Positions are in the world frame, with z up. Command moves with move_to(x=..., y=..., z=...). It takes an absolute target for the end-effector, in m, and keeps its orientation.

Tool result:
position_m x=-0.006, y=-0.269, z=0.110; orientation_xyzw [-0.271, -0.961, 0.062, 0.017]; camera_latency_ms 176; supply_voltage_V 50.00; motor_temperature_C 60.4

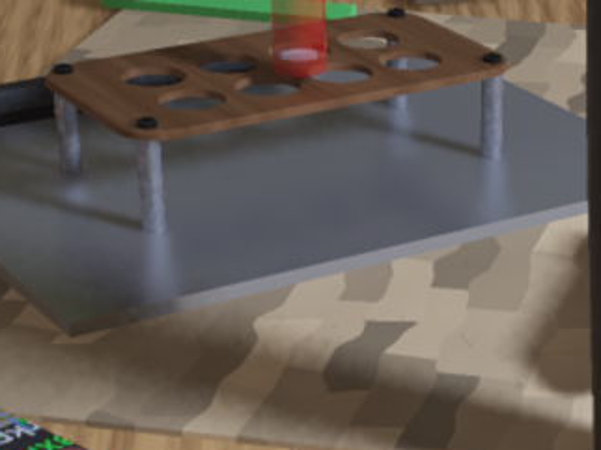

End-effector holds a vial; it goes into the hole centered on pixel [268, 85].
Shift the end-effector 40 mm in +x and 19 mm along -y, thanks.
move_to(x=0.034, y=-0.288, z=0.110)
